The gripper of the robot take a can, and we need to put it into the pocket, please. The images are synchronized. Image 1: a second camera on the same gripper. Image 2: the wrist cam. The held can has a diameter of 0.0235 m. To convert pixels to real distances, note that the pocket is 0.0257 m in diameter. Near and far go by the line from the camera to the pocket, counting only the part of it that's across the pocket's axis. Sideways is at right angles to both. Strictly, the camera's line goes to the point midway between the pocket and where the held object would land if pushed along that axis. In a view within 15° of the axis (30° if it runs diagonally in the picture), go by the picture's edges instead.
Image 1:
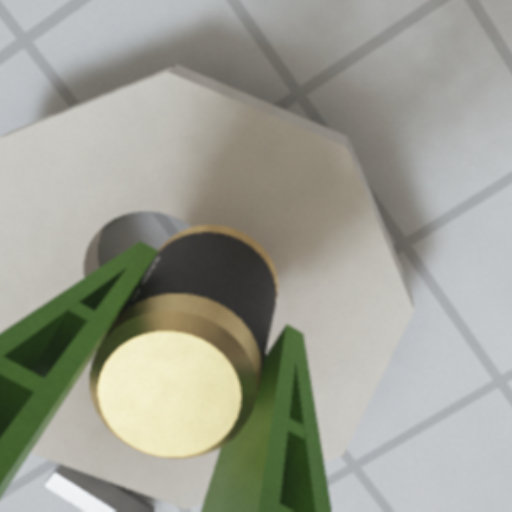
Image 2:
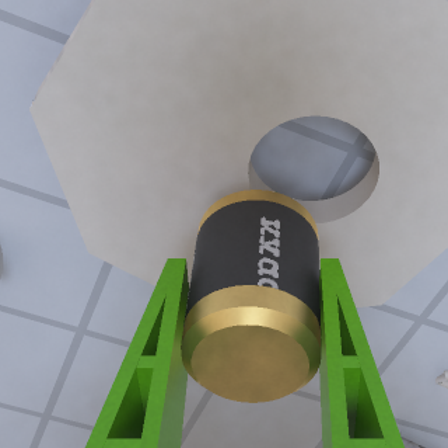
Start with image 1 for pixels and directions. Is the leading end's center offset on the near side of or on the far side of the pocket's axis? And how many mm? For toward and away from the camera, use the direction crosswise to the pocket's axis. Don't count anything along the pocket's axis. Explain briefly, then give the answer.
Image 1: leading end at (215,280), pocket at (150,274)
Image 2: leading end at (258,231), pocket at (313,172)
Let g be the gap along the axis, d the offset away from image 1's camera, and s the offset to the right in image 1
s ≈ 11.3 mm
In image 1 it looks -4.8 mm out along the axis: 0.5 g + 0.87 d - 0.07 s = -4.8
In image 2 it looks 10.8 mm out along the axis: 0.58 g - 0.81 d - 0.01 s = 10.8
Solving: g = 6.9 mm, d = -8.6 mm
So: 8.6 mm to the near side

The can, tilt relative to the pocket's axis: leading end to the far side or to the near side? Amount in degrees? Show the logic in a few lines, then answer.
Leading end at (215,280)
30 mm back along its center line: (177,376)
If it were straight, that would be at (173,374)
The difference has a component of 0.1 px to the far side
At about 6.24 px/mm, that's 0.1 / 6.24 = 0.0 mm
Its back end leans asin(0.0 / 30) = 0° that way
So: 0°

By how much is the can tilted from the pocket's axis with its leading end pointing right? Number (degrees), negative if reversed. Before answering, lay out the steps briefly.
Leading end at (215,280)
30 mm back along its center line: (177,376)
If it were straight, that would be at (173,374)
The difference has a component of 4.1 px right
At about 6.96 px/mm, that's 4.1 / 6.96 = 0.6 mm
Its back end leans asin(0.6 / 30) = 1° that way, so its leading end points left
So: -1

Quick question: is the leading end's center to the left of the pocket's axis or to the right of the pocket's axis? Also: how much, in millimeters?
11.3 mm right
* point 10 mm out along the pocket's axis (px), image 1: (134,298)
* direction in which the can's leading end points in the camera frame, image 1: [-0.02, -0.23, 0.97]
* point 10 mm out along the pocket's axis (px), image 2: (315,204)
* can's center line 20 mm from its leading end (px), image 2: (254,303)
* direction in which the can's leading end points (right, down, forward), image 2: [0.02, -0.66, 0.75]
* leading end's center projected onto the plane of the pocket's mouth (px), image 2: (259,209)
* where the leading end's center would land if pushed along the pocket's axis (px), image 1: (222,264)

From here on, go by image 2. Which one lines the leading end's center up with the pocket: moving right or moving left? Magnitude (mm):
10.9 mm right
